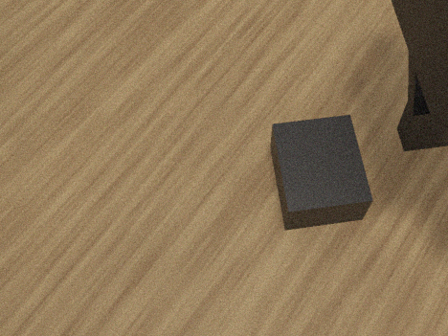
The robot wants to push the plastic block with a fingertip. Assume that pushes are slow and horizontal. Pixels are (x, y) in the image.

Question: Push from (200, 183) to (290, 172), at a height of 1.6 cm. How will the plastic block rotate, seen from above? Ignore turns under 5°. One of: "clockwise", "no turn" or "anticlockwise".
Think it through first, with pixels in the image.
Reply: In the image, it goes mostly right.
The center of mass is at (317, 172). Projected to the push's height, it's at (318, 168).
The push's line passes through the center of mass.
Pushing right, through the center of mass, slides it with almost no turn.
Answer: no turn
